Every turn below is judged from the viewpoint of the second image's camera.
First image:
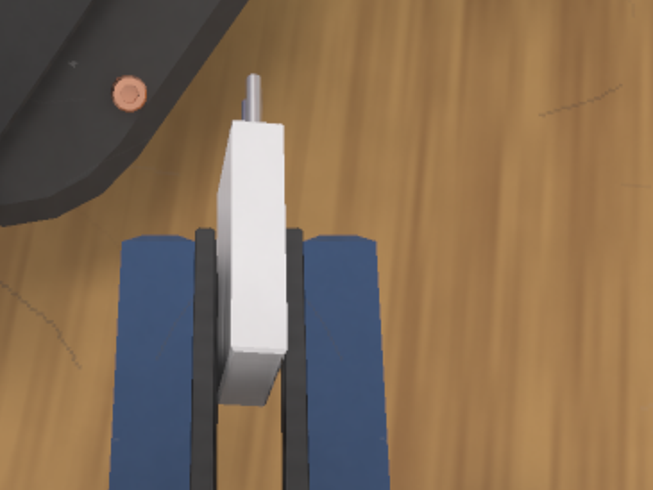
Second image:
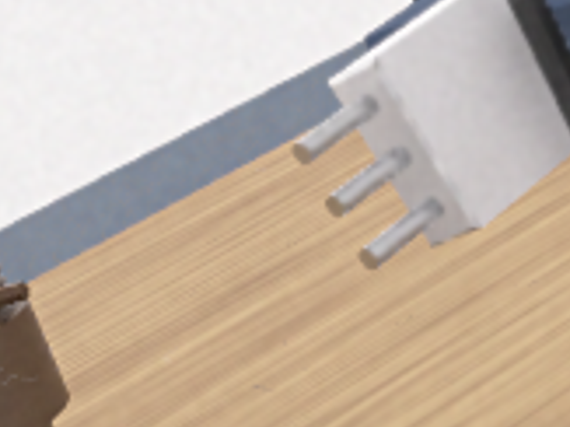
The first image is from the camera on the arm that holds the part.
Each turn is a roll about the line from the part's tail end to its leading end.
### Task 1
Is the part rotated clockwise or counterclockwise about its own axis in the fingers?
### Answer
counterclockwise

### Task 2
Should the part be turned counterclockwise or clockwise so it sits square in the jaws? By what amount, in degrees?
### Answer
clockwise, 8 deg
